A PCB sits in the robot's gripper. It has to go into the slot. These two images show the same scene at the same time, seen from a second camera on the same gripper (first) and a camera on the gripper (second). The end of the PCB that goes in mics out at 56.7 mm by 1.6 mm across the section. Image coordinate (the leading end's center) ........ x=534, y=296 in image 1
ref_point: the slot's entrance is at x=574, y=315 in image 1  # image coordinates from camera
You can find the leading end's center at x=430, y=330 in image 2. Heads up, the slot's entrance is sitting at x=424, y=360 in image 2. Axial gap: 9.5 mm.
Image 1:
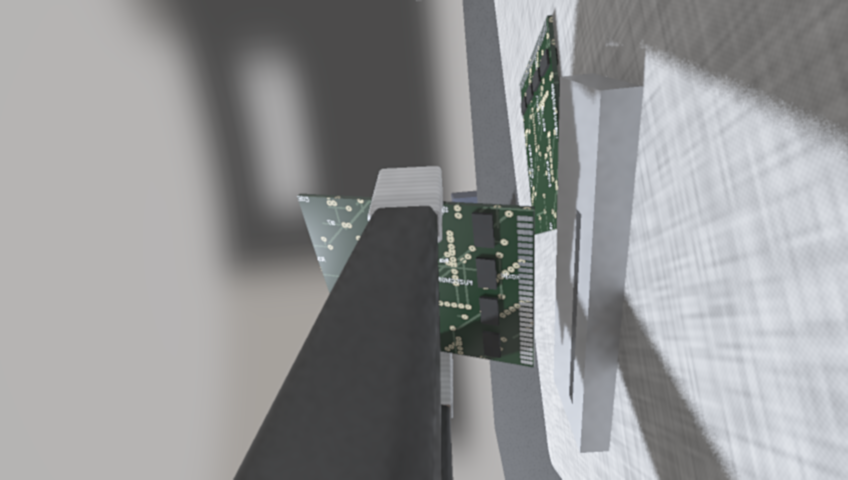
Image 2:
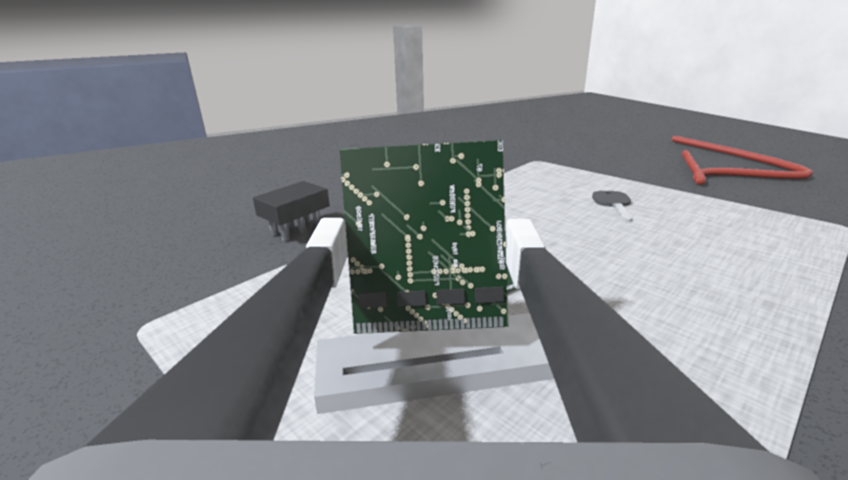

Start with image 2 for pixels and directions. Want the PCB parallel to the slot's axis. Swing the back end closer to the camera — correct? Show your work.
If it were straight, the PCB would be seen about 52° from end-on
It's seen about 72° from end-on
Its back end leans 72 - 52 = 20° farther from the camera, so its leading end points closer to the camera
=> yes

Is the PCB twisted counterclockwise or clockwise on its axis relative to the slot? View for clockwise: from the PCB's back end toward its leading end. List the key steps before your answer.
Across its leading end, its midline runs from x=356, y=333 to x=506, y=326
Matched to the slot, that would run from x=355, y=337 to x=503, y=322
So it's rolled about 10° clockwise
=> clockwise

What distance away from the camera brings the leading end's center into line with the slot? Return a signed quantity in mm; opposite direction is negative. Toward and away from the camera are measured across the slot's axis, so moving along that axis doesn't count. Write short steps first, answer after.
Image 2: leading end at x=430, y=330, slot at x=424, y=360
Image 1: leading end at x=534, y=296, slot at x=574, y=315
Let g be the gap along the axis, d the offset away from image 2's camera, and s the offset to the right in image 2
s ≈ 2.7 mm
In image 2 it looks 10.7 mm out along the axis: 0.75 g + 0.66 d - 0.01 s = 10.7
In image 1 it looks -5.7 mm across the axis (down is positive): -0.7 d - 0.72 s = -5.7
Solving: g = 9.6 mm, d = 5.4 mm
=> -5.4

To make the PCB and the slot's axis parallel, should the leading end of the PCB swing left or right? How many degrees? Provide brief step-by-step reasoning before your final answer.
Leading end at x=430, y=330
50 mm back along its center line: x=423, y=193
If it were straight, that would be at x=428, y=203
The difference has a component of 4.2 px left
At about 2.98 px/mm, that's 4.2 / 2.98 = 1.4 mm
Its back end leans asin(1.4 / 50) = 2° that way, so its leading end points right
=> left, 2°

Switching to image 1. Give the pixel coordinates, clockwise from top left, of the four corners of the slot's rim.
x=576, y=208, x=581, y=214, x=572, y=405, x=568, y=395

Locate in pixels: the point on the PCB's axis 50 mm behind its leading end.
x=370, y=277

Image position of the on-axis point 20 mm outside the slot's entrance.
x=498, y=321

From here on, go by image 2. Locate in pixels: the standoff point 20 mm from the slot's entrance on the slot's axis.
x=422, y=315

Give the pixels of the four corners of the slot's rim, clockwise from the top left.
x=342, y=367, x=500, y=346, x=503, y=353, x=342, y=375

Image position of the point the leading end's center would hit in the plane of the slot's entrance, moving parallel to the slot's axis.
x=431, y=350

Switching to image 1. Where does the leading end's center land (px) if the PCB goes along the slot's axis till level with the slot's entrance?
x=569, y=294

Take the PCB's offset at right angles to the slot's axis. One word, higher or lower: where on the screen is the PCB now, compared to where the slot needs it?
higher

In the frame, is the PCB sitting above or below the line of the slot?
Above

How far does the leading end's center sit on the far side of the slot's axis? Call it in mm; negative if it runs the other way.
2.1

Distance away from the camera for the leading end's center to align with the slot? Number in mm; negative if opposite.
-2.1
